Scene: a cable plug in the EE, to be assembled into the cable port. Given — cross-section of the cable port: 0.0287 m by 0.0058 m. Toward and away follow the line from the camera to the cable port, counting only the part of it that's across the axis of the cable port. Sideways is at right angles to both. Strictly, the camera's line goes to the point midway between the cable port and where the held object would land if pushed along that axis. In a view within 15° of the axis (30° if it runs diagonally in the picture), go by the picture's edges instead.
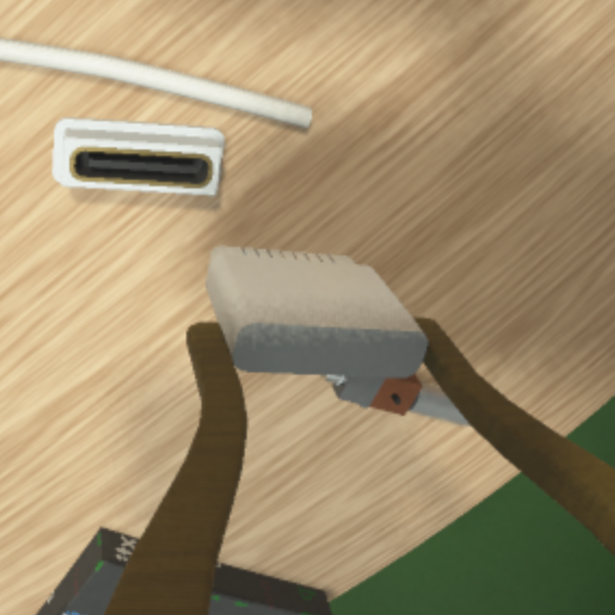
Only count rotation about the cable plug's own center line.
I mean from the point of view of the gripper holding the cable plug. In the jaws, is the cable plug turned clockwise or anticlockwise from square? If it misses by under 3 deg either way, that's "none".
clockwise
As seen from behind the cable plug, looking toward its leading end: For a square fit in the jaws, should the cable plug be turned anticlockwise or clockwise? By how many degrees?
4.4 deg anticlockwise
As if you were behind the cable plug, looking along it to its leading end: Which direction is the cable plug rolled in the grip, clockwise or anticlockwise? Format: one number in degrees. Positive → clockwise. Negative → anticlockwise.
4.4
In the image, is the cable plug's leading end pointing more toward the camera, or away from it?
away
